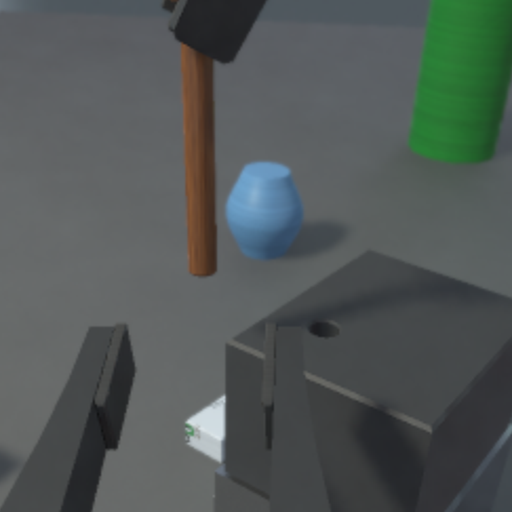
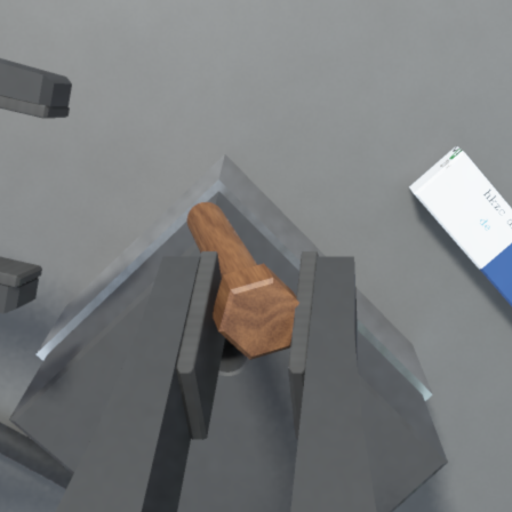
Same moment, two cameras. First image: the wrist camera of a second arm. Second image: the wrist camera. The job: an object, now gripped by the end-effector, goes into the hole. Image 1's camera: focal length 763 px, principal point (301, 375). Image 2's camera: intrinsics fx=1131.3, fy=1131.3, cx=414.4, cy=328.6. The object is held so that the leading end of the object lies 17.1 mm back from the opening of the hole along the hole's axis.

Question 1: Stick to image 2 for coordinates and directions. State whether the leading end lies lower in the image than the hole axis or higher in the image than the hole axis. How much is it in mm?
Higher, 29 mm
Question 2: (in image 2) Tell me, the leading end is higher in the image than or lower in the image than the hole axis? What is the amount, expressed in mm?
Higher, 29 mm
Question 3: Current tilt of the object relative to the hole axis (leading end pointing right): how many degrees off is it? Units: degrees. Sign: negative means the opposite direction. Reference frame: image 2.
-9
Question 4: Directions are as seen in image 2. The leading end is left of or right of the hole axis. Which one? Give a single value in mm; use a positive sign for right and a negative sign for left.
-2
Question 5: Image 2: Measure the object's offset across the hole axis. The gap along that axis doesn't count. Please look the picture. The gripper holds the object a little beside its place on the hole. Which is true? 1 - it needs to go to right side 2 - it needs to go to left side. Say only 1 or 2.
1
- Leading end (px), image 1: (202, 273)
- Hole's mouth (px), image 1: (324, 328)
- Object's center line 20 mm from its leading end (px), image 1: (200, 179)
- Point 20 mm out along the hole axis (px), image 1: (331, 251)
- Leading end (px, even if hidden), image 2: (205, 219)
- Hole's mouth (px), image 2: (227, 354)
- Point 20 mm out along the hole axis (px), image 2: (223, 390)
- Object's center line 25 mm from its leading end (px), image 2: (224, 252)
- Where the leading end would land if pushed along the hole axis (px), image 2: (210, 200)
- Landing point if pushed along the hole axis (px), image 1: (203, 340)
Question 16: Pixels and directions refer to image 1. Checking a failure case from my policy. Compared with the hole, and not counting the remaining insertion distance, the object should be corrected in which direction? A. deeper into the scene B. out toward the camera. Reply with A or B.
A
